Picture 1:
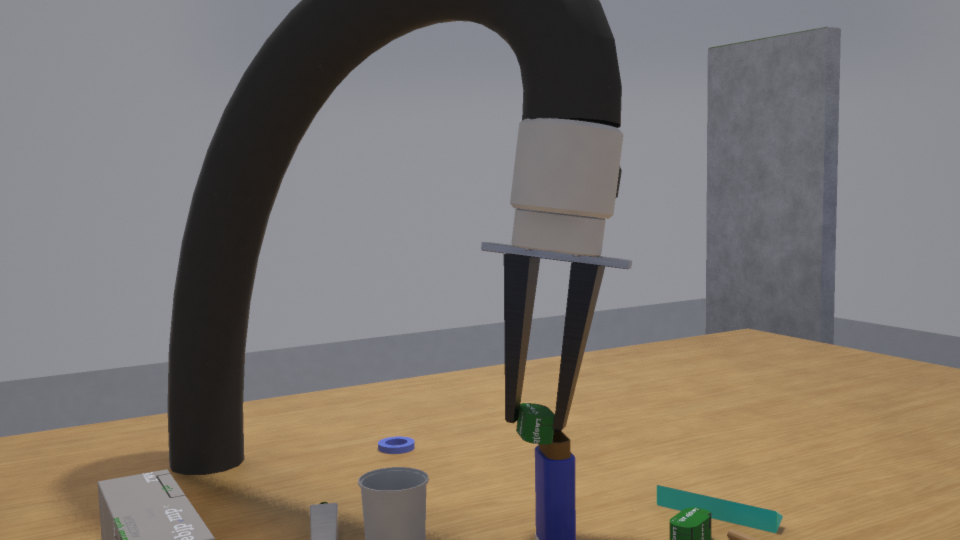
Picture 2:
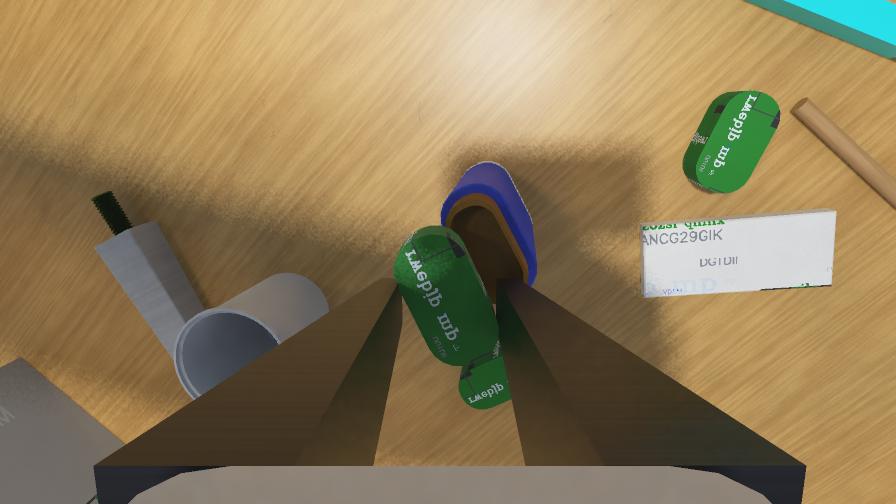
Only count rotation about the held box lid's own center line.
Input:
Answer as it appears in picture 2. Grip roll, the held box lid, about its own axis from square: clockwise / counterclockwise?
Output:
Counterclockwise

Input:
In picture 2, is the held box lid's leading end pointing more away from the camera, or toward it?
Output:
Away
